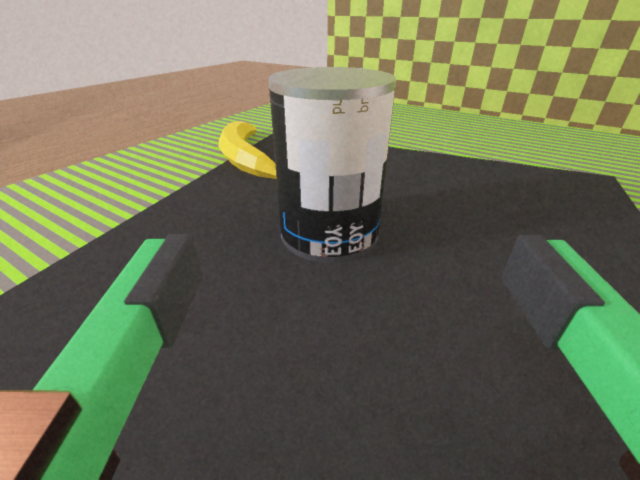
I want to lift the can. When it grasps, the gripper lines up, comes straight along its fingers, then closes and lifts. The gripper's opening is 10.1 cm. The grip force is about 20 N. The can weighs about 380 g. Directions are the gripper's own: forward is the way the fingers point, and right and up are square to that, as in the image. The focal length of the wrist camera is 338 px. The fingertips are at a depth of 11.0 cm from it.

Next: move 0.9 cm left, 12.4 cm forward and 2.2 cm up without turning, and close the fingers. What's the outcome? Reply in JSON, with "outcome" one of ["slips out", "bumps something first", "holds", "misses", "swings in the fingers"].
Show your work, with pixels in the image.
Open fingertips: [239, 99] and [410, 98]
Their height above the table: 9.9 cm
Way in: clear.
The fingers overlap it by 3.1 cm from their tips.
Width at the pads: 7.2 cm
Once gripped, the pads press on it about 10° from head-on.
Weight: about 380 g
Center of mass: [330, 165]
The pads can hold that.
Answer: {"outcome": "holds"}

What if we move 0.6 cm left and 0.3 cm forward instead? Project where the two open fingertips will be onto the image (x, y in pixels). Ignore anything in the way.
[181, 251] and [484, 252]

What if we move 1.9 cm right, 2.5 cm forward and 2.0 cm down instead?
[270, 259] and [511, 260]

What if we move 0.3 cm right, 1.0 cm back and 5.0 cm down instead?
[224, 374] and [485, 375]

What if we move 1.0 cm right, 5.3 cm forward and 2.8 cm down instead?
[260, 236] and [462, 236]
